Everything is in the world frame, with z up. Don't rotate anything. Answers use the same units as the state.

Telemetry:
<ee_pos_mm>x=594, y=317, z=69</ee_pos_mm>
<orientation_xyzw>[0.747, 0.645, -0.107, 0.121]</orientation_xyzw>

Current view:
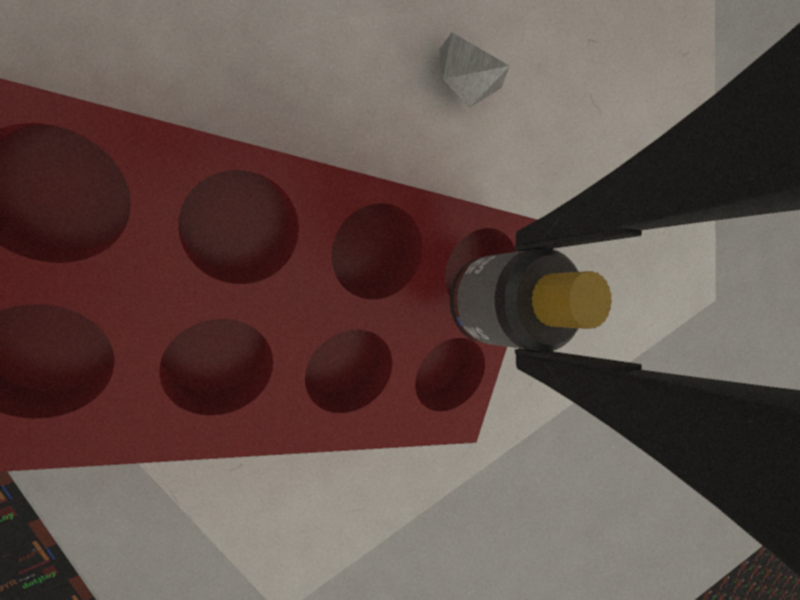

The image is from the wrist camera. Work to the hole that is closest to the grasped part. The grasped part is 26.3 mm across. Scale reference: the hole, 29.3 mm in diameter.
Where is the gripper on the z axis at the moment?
69
